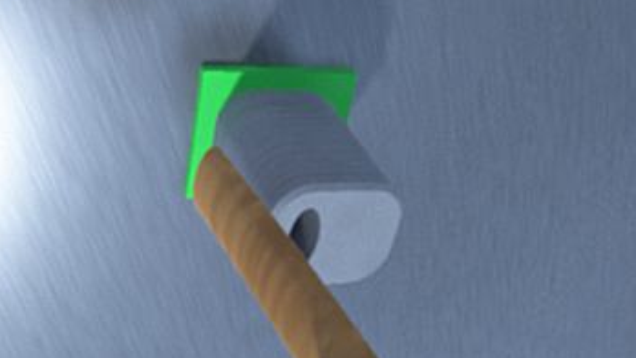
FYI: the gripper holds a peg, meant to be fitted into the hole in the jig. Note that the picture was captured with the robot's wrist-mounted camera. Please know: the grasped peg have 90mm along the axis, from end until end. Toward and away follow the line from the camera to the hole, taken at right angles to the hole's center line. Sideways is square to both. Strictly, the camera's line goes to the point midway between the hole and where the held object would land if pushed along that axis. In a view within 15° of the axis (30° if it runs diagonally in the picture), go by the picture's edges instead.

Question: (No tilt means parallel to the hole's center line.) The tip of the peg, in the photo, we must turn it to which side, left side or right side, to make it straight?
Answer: right

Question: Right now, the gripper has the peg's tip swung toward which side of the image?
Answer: Left

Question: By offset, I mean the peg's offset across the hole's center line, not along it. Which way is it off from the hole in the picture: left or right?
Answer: Left

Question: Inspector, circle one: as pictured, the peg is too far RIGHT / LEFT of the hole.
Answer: Left

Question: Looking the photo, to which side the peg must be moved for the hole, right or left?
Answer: Right

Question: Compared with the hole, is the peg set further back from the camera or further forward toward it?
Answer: Further forward

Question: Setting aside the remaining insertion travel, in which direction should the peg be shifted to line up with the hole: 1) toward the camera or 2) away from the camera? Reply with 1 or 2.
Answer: 2

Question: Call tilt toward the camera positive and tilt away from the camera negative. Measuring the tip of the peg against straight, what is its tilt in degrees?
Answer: +5°

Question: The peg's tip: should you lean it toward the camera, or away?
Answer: away

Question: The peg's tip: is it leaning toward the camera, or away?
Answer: toward
